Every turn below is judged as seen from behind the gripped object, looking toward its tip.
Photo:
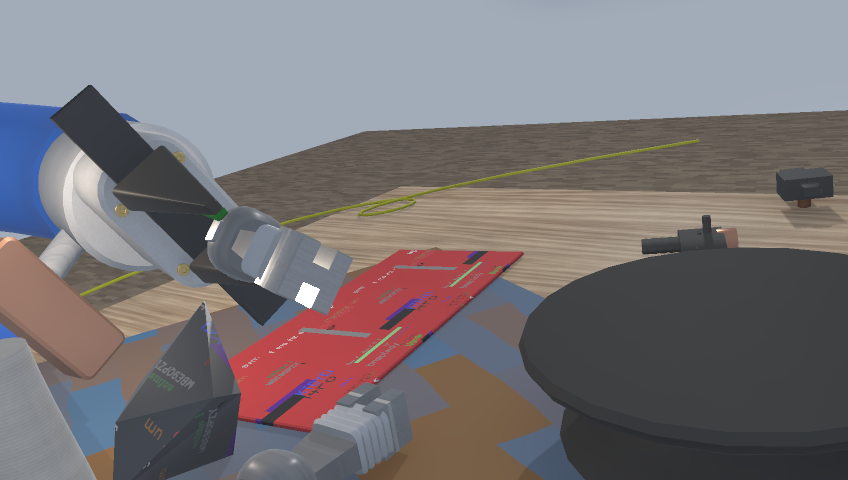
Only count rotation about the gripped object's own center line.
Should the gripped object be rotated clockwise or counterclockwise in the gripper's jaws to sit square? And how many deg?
counterclockwise, 20°
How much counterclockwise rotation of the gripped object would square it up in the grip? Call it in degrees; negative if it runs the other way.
20
